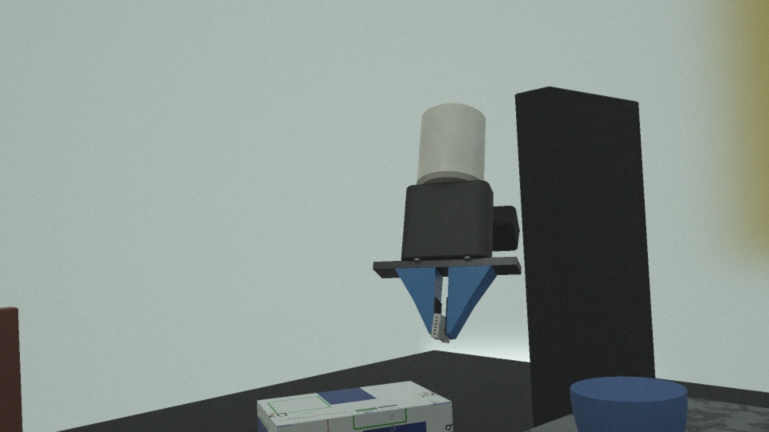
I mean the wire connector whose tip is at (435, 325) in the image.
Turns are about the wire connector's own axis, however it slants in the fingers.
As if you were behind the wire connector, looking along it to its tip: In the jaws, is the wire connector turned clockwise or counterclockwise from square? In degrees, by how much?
Counterclockwise, 8.2°
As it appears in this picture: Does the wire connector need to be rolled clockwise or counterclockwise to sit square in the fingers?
Counterclockwise
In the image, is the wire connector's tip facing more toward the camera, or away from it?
Toward
